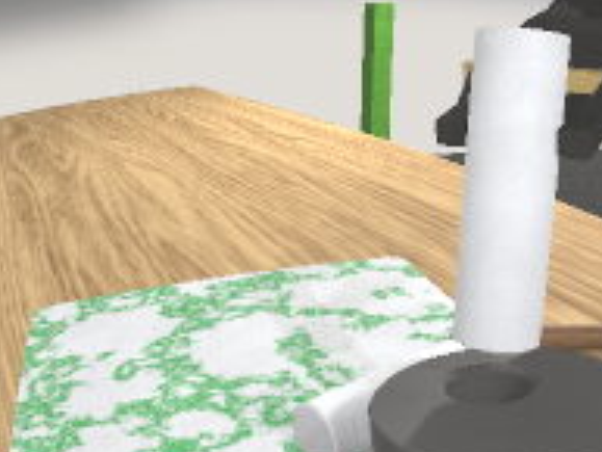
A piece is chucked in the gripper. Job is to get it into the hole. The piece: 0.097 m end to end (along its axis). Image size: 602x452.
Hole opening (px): [489, 382]
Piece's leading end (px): [495, 341]
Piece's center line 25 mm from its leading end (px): [502, 264]
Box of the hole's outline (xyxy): [444, 365, 533, 401]
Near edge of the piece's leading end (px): [496, 353]
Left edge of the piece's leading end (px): [456, 338]
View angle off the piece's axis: 73.6°
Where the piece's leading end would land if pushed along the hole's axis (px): [496, 382]
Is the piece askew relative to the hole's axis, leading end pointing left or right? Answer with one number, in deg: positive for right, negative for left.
-5.9
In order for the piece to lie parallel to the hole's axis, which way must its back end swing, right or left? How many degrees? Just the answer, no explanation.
5.9° left
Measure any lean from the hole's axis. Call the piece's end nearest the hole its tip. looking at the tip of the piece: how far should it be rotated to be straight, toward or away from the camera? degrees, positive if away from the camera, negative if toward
+4.2°
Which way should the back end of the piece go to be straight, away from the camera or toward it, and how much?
Toward the camera, 4.2 degrees.
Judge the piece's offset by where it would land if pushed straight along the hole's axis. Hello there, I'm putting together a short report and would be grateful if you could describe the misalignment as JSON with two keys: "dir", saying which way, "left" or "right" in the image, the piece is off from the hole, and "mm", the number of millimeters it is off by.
{"dir": "right", "mm": 2}
